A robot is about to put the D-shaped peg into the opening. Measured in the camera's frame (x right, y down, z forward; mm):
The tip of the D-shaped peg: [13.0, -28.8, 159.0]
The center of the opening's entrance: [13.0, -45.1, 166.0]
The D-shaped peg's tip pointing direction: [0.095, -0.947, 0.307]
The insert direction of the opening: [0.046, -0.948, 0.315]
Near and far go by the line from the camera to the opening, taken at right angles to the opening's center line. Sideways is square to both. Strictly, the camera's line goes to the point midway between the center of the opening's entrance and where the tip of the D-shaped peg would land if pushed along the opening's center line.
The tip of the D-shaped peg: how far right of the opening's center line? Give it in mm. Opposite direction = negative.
+1

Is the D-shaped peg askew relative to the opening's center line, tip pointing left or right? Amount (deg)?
3° right

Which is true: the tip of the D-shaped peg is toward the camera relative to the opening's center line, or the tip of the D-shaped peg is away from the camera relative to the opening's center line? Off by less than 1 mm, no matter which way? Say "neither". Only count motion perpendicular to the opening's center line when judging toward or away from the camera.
Toward
